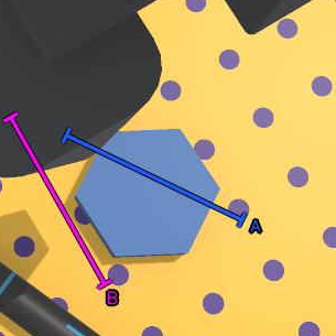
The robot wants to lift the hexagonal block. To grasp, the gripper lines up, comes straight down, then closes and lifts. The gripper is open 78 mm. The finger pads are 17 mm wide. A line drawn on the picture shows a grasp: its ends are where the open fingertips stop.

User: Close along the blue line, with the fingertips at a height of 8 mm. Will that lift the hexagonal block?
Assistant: Yes.
